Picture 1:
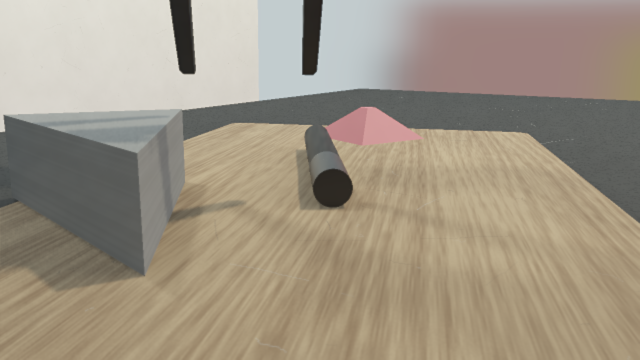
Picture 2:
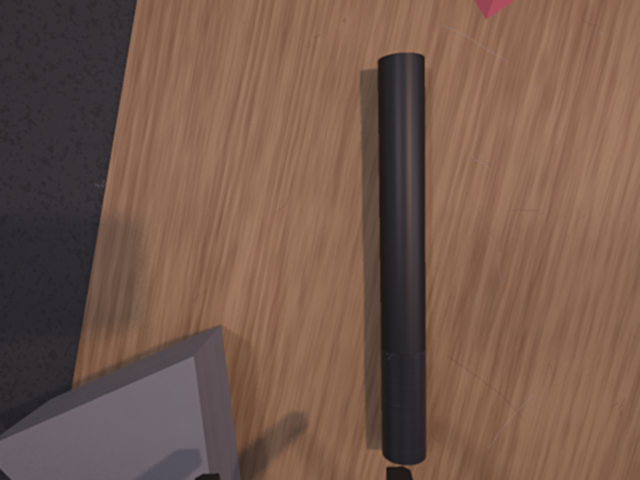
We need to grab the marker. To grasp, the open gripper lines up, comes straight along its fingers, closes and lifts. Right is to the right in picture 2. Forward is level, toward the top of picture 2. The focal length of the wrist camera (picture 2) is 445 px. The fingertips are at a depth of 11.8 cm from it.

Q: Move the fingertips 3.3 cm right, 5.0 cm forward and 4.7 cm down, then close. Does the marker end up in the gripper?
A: Yes.
